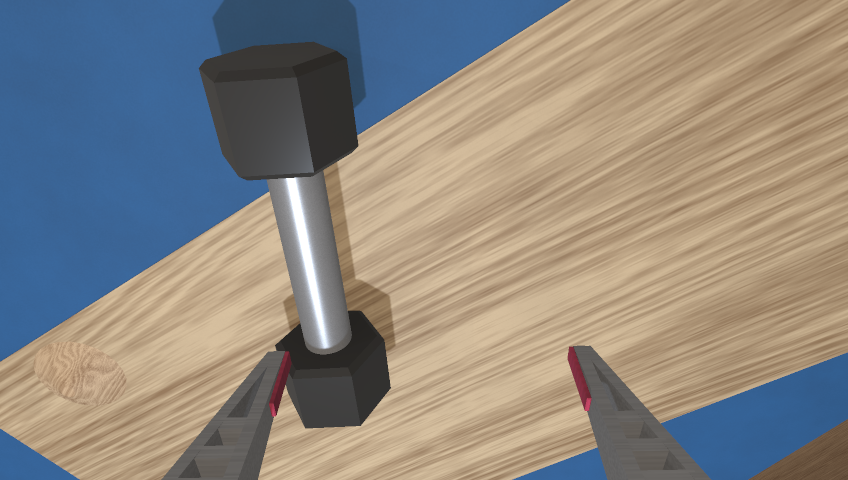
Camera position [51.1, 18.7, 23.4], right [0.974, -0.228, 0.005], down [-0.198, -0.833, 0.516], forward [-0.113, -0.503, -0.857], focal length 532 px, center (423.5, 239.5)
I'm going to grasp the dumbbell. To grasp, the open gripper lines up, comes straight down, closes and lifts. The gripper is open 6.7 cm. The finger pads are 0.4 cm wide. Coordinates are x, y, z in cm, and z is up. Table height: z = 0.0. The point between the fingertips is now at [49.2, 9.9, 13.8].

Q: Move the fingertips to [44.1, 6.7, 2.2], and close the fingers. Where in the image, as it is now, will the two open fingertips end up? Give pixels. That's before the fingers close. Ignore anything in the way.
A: [264, 251] and [407, 248]

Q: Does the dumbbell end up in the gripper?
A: Yes
